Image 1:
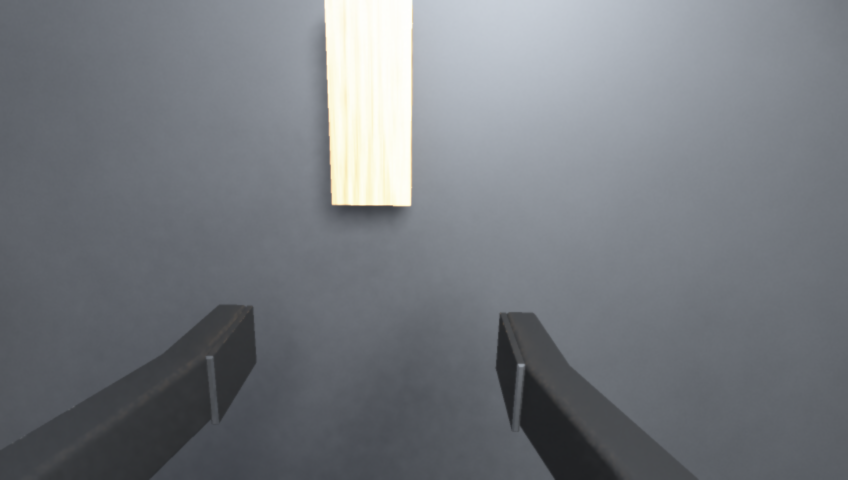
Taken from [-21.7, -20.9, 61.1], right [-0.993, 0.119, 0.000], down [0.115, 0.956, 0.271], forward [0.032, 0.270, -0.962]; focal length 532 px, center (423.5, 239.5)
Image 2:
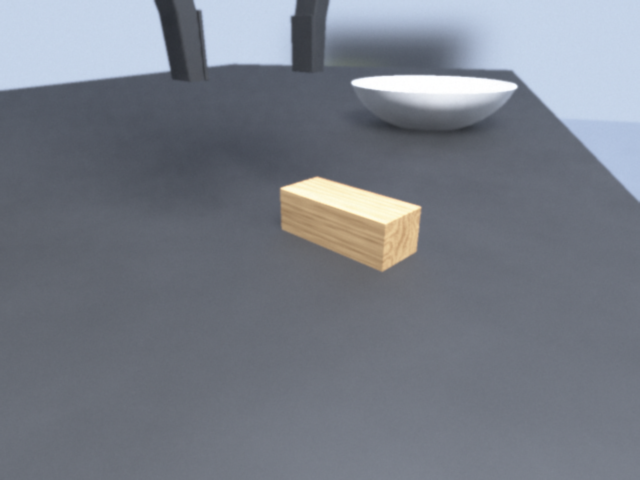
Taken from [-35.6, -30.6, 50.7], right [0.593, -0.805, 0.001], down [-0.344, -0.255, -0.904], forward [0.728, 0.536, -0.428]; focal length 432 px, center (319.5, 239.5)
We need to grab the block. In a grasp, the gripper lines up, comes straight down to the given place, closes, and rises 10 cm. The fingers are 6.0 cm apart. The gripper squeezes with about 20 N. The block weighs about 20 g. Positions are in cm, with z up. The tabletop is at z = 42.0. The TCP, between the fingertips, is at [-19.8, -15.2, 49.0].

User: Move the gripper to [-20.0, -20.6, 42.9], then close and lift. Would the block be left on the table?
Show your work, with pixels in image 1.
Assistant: Open fingertips: [284, 102] and [465, 107]
Their height above the table: 0.9 cm
Way in: clear.
The fingers overlap it by 1.2 cm from their tips.
Width at the pads: 2.4 cm
Once gripped, the pads press on it head-on.
Weight: about 20 g
Center of mass: [372, 105], 0.0 cm horizontally from the middle of where it's gripped
The pads can hold that.
Answer: No

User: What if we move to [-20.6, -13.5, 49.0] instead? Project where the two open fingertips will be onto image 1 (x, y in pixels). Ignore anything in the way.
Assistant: [297, 390] and [531, 396]

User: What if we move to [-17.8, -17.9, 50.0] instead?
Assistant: [122, 252] and [399, 260]

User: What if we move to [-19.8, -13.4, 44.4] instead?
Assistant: [307, 322] and [483, 326]

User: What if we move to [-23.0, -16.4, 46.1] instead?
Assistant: [382, 239] and [586, 244]

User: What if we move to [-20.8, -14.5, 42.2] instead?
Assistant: [340, 266] and [500, 271]
